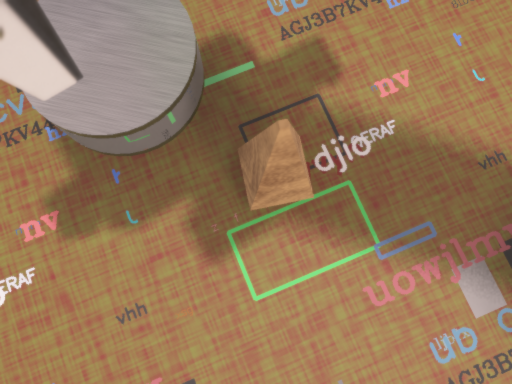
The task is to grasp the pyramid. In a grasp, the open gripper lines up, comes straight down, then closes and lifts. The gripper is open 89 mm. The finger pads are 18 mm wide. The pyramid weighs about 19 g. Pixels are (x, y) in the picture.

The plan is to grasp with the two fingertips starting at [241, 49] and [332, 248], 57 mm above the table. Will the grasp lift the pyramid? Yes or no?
Yes
